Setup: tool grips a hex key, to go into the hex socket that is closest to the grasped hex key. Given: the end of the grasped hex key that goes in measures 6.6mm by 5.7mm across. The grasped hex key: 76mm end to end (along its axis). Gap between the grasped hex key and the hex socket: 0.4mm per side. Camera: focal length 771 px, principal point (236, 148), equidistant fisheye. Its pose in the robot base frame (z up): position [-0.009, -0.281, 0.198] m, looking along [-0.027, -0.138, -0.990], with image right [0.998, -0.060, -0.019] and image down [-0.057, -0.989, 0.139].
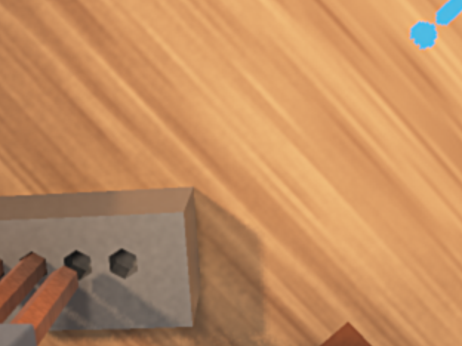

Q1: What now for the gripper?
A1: It's lined up and straight, so slide it straight in.
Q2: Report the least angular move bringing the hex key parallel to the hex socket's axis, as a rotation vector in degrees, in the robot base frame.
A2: [0, 0, 0]
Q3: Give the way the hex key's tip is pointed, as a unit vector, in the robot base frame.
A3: [0.00, 0.00, -1.00]
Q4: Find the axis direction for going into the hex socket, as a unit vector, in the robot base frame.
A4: [0.00, 0.00, -1.00]
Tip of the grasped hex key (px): (65, 279)
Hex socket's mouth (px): (77, 265)
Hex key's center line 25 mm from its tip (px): (35, 319)
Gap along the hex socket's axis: 10.6 mm
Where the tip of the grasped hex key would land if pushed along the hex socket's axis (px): (76, 265)
